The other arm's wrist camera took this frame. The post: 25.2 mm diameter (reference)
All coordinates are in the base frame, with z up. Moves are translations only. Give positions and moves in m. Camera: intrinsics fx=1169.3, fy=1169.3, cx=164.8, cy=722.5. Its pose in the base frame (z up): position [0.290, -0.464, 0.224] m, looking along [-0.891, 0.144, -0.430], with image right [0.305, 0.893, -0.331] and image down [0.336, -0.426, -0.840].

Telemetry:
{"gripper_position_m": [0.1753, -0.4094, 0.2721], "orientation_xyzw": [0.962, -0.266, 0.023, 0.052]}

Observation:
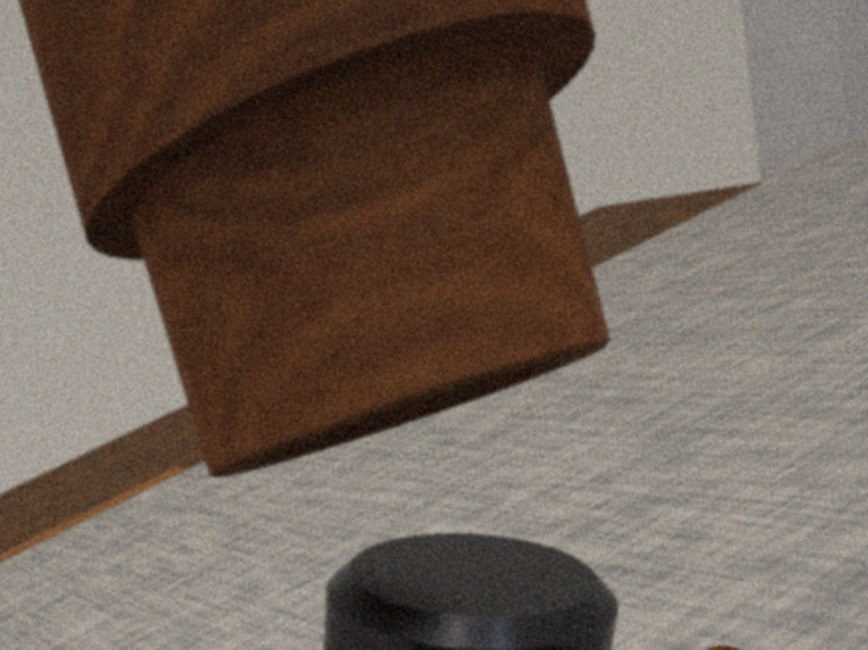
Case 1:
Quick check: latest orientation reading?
[0.962, -0.266, 0.023, 0.052]

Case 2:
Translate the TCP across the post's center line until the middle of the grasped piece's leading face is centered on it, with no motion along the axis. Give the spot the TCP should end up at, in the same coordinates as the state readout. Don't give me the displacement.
[0.1791, -0.4041, 0.2701]

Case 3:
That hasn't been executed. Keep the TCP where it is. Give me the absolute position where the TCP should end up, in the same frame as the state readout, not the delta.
[0.1753, -0.4094, 0.2721]
